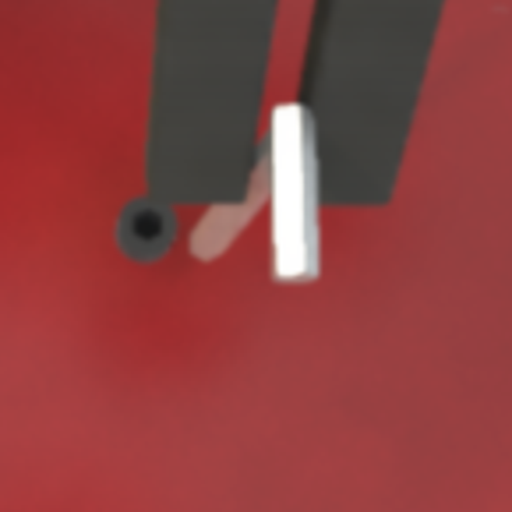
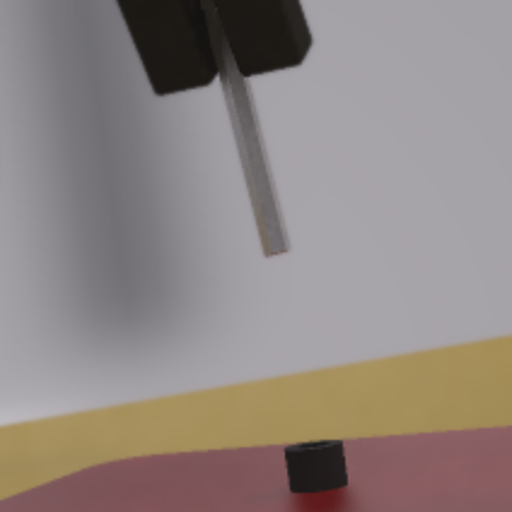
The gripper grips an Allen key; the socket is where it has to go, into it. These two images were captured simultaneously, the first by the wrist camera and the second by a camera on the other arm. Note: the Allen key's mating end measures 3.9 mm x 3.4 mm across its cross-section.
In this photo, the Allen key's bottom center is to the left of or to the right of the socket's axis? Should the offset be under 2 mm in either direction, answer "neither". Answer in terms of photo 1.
right

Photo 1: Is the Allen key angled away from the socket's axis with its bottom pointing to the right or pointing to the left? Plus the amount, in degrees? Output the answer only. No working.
5° left

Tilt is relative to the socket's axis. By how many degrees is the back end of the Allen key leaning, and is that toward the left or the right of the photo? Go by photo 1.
5°, toward the right.

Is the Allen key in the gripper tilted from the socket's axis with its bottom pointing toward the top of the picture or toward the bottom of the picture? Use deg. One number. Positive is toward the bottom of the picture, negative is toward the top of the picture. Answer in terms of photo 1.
3

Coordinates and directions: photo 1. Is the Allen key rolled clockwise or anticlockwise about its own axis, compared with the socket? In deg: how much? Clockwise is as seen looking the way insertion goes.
Unclear from this view: probably between 6° clockwise and 22° anticlockwise. I'd look again from closer, or from another side.

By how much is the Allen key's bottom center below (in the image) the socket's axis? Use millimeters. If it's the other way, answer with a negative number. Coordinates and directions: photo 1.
8

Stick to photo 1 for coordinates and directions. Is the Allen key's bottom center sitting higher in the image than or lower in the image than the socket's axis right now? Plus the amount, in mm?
8 mm lower

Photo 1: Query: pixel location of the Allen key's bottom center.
[205, 244]

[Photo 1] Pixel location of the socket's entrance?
[147, 224]

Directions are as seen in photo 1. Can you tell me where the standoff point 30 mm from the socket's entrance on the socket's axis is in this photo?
[167, 159]

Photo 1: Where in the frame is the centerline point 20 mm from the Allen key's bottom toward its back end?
[248, 190]

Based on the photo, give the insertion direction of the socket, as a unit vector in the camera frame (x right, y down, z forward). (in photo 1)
[0.00, 0.11, 0.99]

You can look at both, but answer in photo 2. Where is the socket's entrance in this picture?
[313, 445]

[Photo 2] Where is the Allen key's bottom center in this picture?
[278, 254]

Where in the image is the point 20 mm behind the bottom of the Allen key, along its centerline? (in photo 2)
[242, 112]

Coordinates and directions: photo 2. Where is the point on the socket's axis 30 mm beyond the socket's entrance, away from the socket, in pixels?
[281, 220]

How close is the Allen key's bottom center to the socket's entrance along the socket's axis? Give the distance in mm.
26 mm

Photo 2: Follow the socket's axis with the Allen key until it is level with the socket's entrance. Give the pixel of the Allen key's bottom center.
[303, 437]

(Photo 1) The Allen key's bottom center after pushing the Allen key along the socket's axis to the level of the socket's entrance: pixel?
[182, 288]
